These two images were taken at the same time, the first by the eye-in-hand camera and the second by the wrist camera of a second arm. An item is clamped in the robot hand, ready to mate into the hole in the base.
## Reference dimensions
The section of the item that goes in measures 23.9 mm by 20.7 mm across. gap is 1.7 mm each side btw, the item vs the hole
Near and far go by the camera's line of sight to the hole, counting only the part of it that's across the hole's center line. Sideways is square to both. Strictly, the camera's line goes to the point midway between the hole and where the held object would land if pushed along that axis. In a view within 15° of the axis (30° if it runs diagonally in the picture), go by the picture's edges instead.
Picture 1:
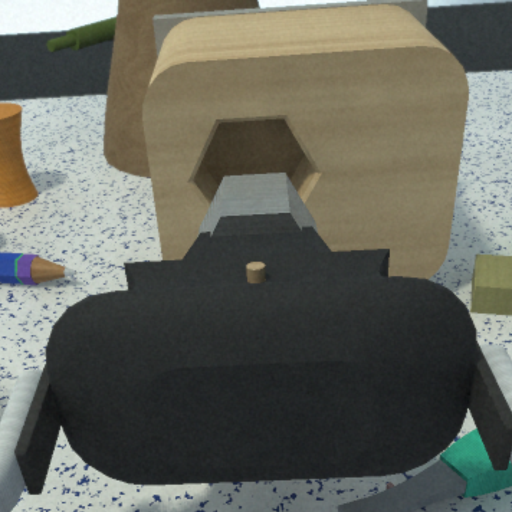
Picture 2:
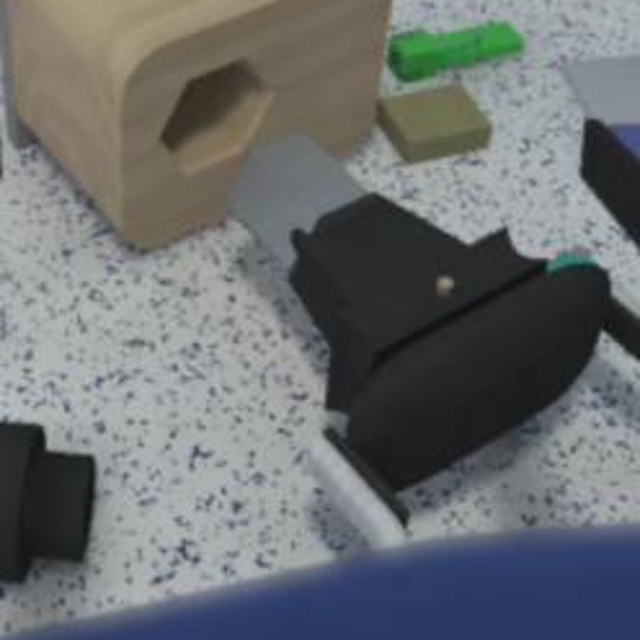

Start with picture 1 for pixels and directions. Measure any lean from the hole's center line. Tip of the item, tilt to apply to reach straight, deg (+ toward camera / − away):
1.9°
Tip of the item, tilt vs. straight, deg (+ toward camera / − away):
-1.9°
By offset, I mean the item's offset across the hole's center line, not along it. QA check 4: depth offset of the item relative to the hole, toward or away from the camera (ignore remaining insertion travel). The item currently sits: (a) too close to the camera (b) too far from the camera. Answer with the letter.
b
